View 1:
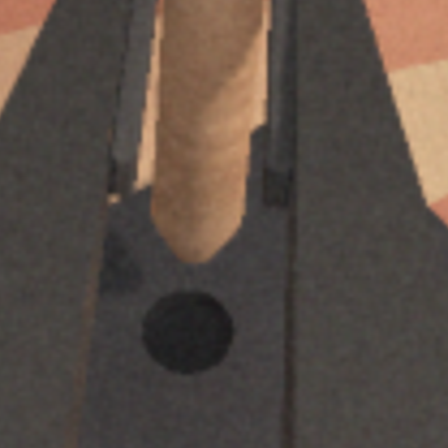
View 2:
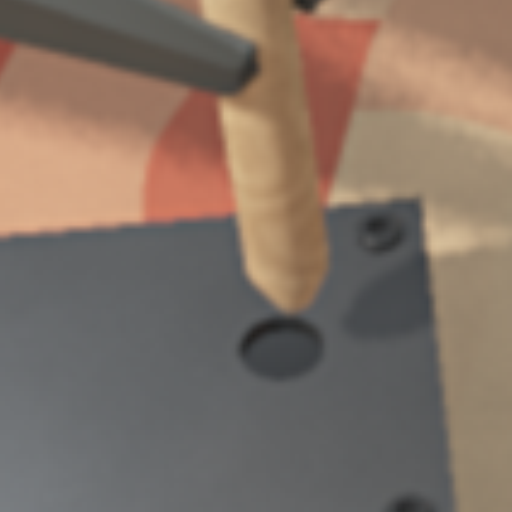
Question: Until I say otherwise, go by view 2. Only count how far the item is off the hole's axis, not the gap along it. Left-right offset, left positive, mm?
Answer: -2.1 mm

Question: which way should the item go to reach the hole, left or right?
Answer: left

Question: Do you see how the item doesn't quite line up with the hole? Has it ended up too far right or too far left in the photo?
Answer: It's ended up too far right.

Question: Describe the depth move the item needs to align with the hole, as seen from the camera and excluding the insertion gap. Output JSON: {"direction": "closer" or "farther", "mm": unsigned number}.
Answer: {"direction": "farther", "mm": 1.7}

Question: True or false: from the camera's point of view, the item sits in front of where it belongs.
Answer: True
